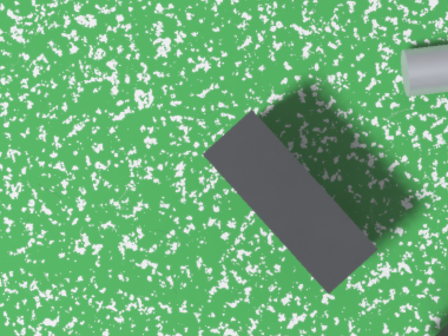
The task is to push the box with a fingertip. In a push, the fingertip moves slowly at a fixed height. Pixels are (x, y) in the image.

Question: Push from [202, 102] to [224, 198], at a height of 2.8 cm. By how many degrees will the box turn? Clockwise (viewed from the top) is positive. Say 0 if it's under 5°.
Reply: -16
